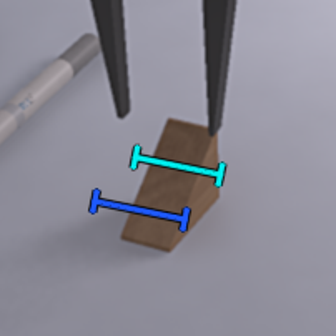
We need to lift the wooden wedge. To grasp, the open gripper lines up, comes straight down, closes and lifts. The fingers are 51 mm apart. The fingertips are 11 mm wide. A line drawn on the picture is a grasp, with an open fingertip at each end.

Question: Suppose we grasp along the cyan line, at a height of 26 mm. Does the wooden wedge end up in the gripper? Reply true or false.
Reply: true
